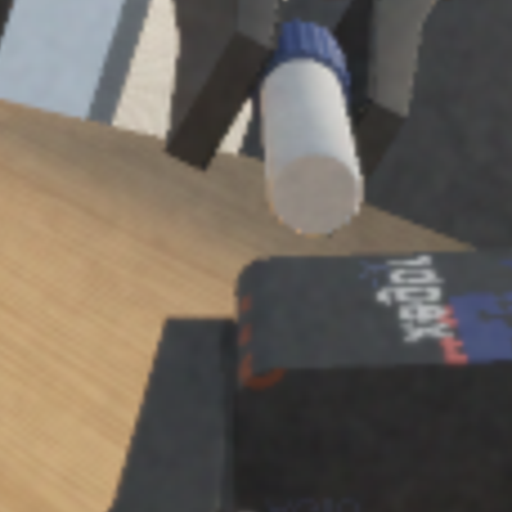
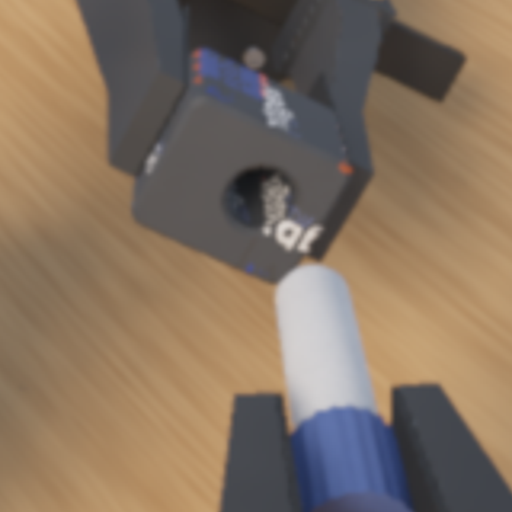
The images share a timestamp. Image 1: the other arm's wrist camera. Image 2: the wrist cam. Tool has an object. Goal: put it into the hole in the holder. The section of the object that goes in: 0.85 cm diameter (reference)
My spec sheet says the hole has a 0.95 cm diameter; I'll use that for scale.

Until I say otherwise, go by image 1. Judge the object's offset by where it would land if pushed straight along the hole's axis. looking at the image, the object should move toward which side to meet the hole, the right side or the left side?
the right side
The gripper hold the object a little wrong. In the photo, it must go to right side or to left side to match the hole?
Right side
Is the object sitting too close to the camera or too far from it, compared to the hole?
Too close
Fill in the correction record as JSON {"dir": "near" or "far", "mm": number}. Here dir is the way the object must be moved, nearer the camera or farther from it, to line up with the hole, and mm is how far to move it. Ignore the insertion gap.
{"dir": "far", "mm": 4.3}
